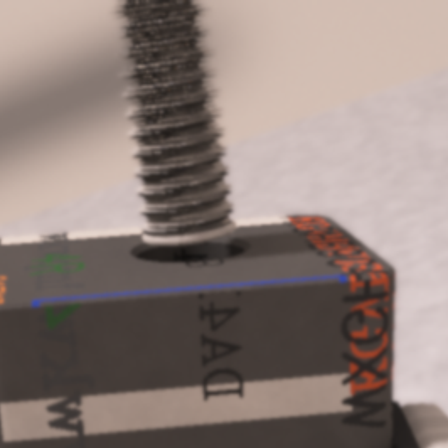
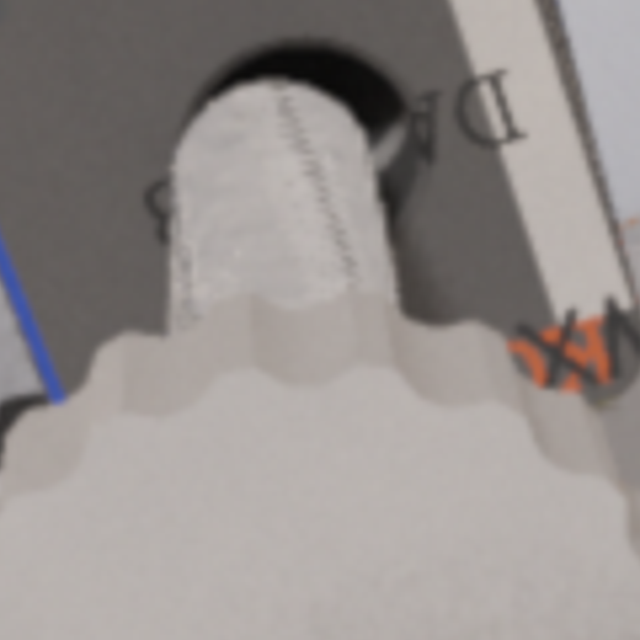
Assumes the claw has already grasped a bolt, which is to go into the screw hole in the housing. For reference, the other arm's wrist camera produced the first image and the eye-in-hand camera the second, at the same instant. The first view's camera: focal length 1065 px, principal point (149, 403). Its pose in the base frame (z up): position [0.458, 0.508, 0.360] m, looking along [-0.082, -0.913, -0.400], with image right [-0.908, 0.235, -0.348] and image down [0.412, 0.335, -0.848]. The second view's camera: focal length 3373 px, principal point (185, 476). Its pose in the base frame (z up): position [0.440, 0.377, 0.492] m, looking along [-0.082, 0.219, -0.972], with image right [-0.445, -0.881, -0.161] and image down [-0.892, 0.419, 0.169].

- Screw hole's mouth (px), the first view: (190, 248)
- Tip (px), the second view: (272, 177)
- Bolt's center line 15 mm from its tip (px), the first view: (170, 84)
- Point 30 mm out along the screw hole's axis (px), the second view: (312, 410)
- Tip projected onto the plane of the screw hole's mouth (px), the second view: (272, 165)
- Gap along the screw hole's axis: 1.6 mm
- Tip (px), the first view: (189, 236)
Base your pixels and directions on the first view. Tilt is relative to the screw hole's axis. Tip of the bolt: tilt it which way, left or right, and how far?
5° to the left
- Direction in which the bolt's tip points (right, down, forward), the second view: [0.00, -0.35, 0.94]
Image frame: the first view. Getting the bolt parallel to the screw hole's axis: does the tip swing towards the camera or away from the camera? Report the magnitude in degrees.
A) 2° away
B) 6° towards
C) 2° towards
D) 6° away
A
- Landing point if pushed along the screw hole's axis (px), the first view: (190, 251)
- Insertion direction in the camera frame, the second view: [0.02, -0.43, 0.90]
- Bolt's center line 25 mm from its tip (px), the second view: (284, 336)
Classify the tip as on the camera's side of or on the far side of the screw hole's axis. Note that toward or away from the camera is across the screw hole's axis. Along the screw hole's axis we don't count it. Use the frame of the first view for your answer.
Camera's side
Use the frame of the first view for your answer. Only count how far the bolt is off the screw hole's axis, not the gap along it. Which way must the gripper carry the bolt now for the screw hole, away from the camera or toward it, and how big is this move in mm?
Away from the camera, 1.6 mm.
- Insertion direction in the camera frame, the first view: [0.06, 0.93, 0.36]
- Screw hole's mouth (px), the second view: (304, 159)
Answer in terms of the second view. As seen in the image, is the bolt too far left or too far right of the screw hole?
Too far left
